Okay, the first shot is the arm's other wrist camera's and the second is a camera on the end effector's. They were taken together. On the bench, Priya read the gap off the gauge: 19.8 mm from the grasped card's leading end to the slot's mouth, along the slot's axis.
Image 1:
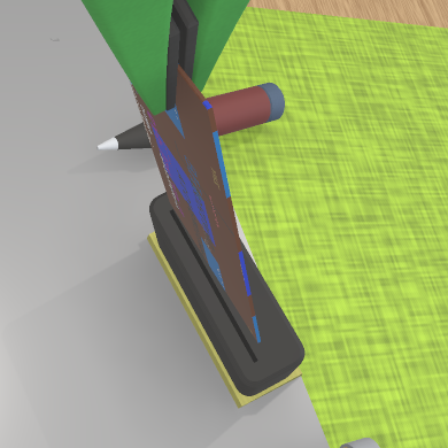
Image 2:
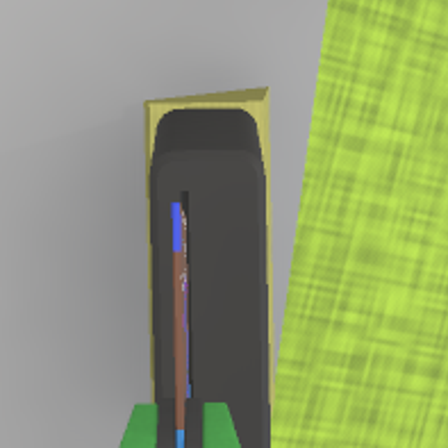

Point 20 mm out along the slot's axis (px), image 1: (211, 266)
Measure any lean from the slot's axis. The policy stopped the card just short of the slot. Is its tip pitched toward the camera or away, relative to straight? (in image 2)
Its tip is pitched away from the camera.
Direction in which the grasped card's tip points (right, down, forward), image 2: [0.00, 0.25, 0.97]
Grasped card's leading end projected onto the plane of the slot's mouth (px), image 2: (187, 336)
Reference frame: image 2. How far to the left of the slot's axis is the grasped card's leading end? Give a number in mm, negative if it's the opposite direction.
0.0
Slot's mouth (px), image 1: (211, 282)
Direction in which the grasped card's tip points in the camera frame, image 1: [0.21, 0.56, 0.80]
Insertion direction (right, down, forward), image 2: [0.01, -0.07, 1.00]
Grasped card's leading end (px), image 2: (186, 381)
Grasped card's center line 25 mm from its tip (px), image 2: (185, 397)
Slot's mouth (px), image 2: (187, 336)
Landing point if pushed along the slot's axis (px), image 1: (212, 283)
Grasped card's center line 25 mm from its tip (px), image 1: (197, 215)
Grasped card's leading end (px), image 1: (211, 266)
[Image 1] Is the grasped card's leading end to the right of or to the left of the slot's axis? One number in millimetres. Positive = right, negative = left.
0.0
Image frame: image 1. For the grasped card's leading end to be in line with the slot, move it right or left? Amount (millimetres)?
0.0 mm
